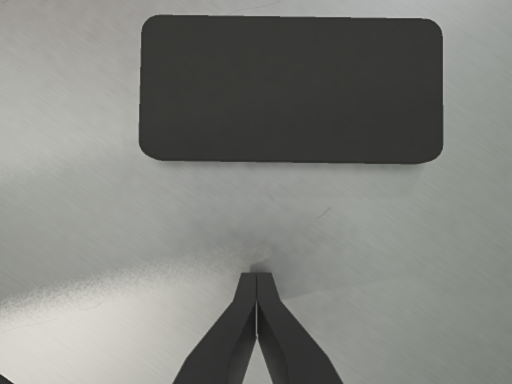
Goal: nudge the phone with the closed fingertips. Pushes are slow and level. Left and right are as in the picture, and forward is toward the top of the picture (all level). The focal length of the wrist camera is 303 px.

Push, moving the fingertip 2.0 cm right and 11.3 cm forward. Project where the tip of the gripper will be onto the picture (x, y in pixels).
[299, 43]

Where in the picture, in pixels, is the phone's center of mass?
[290, 91]

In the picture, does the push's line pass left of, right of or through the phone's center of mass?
Through it

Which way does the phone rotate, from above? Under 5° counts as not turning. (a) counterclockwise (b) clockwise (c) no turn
c
